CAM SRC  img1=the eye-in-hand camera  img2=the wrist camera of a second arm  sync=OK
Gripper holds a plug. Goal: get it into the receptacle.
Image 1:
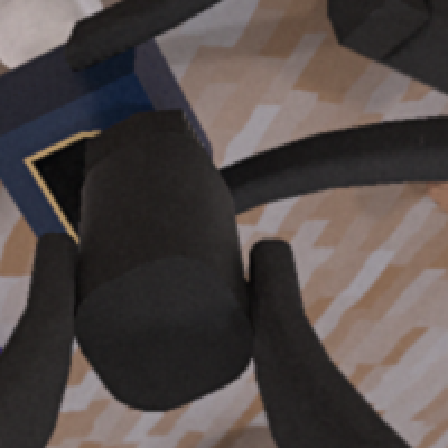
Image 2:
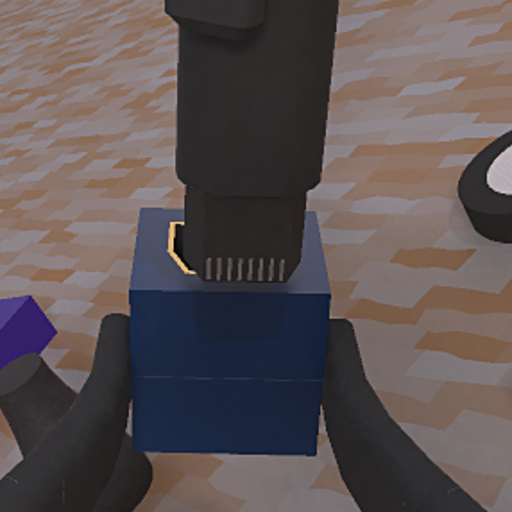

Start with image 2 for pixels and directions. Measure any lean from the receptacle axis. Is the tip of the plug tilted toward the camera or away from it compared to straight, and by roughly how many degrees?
Away from the camera, 2°

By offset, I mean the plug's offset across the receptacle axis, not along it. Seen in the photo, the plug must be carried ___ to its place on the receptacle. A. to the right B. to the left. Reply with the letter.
B

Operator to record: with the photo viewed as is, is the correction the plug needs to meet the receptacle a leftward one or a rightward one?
Leftward

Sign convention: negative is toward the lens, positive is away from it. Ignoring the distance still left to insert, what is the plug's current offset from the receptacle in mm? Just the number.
-11
